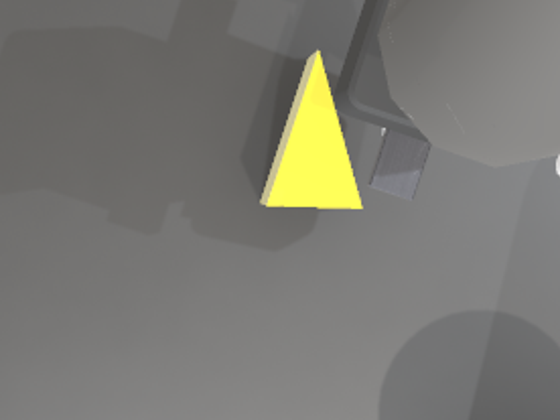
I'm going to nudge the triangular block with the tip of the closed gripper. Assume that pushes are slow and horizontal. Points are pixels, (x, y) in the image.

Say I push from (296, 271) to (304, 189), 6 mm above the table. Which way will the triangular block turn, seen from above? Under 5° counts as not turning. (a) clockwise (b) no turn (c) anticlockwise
b
